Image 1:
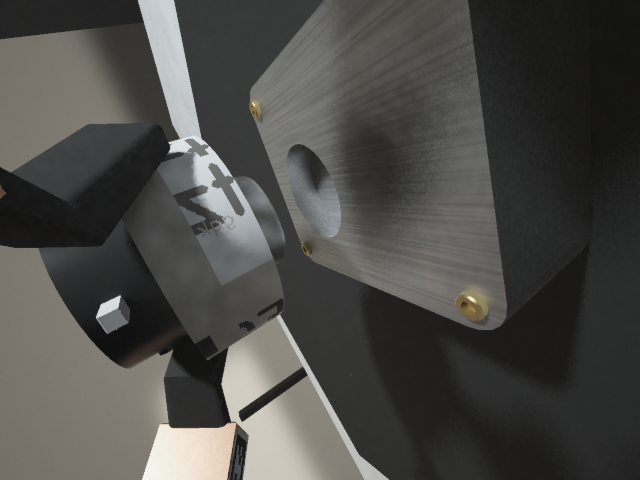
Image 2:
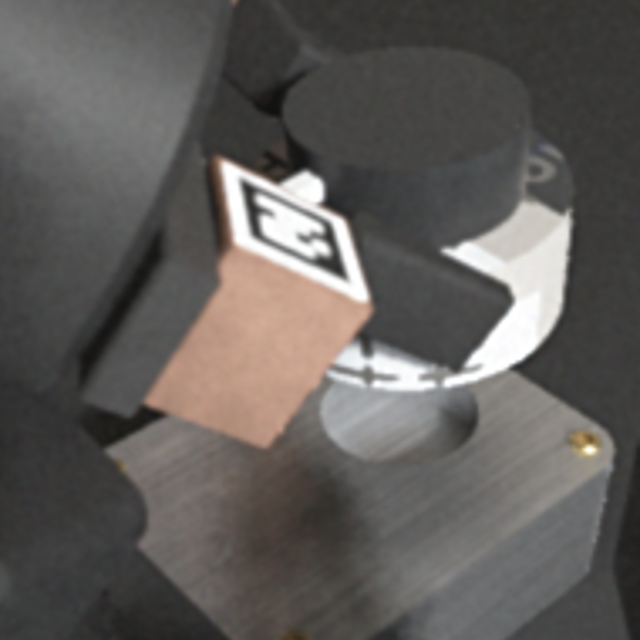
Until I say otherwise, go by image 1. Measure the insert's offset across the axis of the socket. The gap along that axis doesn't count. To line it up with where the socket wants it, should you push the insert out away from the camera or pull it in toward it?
Pull in
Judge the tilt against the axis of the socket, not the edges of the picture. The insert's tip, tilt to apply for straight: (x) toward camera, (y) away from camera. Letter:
x
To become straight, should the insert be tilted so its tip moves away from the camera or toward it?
It should be tilted so its tip moves toward the camera.
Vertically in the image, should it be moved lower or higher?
Higher
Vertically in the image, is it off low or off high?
Low
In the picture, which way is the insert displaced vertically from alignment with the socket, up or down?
Down
